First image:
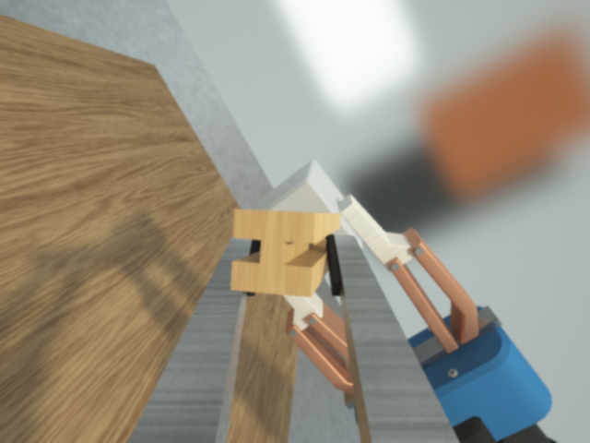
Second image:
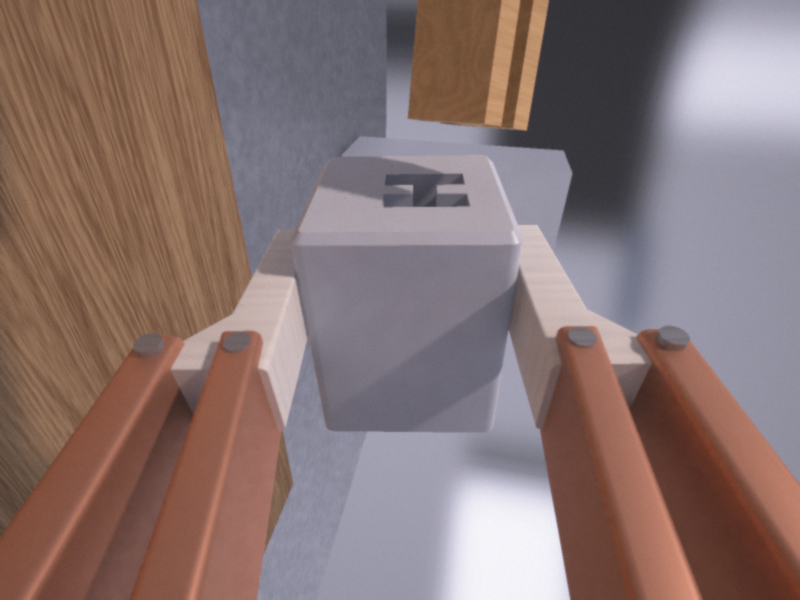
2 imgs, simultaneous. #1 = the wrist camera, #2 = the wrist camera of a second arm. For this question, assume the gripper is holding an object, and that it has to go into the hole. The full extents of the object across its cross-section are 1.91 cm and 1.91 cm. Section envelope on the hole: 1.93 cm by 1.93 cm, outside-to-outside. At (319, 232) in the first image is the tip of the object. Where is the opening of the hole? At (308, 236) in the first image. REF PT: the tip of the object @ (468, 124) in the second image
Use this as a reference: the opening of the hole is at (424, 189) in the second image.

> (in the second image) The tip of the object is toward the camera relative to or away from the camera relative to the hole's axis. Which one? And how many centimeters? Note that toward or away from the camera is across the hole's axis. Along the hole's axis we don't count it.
0.29 cm away
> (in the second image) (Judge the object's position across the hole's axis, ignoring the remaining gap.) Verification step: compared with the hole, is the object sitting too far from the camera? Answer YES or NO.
YES
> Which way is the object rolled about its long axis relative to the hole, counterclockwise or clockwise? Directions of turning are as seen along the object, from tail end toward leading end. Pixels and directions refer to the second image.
clockwise
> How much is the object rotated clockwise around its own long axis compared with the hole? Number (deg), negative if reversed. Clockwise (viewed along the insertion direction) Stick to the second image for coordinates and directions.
39
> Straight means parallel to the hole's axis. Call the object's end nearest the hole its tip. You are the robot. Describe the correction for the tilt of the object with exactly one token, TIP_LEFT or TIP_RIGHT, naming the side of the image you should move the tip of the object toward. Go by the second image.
TIP_RIGHT
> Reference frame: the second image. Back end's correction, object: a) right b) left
b
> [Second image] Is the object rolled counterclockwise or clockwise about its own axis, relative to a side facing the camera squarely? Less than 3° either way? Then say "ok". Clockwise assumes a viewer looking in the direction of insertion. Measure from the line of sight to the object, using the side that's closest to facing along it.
clockwise
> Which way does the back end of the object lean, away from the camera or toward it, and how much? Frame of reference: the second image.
Away from the camera, 17 degrees.
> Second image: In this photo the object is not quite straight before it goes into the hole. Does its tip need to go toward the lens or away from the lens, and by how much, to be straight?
Away from the lens, 17°
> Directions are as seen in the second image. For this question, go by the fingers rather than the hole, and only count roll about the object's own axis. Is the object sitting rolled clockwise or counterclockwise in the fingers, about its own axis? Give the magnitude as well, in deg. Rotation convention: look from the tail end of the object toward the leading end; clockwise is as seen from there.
3° clockwise
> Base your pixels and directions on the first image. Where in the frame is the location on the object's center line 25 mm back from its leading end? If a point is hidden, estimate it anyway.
(312, 235)
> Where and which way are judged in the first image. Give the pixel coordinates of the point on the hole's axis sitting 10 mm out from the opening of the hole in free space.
(307, 244)
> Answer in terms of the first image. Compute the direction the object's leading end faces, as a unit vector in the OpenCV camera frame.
[0.19, -0.02, 0.98]
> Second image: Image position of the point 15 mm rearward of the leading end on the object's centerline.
(477, 48)
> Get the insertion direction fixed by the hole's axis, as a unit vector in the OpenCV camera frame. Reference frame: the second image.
[0.02, 0.81, 0.59]
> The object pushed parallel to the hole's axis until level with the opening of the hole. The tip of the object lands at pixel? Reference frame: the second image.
(464, 185)
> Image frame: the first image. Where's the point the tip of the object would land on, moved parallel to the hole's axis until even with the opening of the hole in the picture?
(320, 223)
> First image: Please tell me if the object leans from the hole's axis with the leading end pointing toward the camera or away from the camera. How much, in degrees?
16° away
